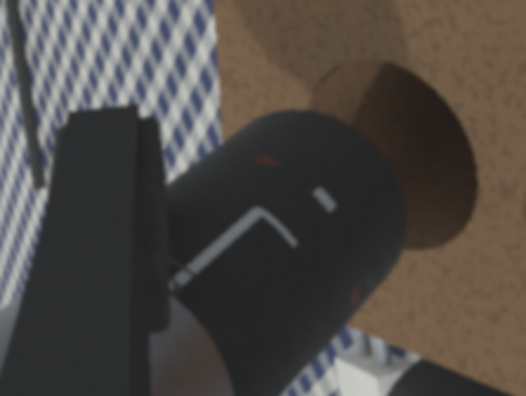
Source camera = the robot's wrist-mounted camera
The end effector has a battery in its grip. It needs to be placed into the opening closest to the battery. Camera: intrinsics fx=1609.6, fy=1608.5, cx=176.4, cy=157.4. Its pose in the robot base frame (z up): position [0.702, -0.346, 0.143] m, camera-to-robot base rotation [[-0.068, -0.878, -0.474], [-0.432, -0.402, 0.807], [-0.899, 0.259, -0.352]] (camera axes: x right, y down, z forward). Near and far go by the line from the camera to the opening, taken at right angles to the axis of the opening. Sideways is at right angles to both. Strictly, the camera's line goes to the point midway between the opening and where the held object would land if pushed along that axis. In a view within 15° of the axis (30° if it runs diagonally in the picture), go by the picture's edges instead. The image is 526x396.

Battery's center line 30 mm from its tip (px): [176, 330]
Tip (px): [309, 206]

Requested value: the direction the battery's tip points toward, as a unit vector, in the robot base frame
[-0.14, 0.61, -0.78]
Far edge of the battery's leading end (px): [239, 257]

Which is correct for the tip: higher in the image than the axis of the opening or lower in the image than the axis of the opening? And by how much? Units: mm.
Higher, 0.2 mm

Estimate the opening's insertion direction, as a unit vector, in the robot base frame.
[0.00, 0.38, -0.92]

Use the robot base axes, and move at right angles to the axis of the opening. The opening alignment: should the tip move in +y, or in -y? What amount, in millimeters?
+y, 0.1 mm

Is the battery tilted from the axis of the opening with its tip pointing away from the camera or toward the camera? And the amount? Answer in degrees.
Away, 17°

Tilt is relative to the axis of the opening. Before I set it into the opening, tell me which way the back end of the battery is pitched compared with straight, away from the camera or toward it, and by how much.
Toward the camera by 17°
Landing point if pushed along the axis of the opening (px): [389, 153]
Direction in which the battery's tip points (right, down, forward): [0.45, -0.33, 0.83]
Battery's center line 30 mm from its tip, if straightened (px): [102, 345]

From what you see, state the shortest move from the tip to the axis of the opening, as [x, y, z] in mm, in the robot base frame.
[-0.4, 0.1, 0.0]
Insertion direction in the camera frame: [0.67, -0.39, 0.63]
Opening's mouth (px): [389, 156]
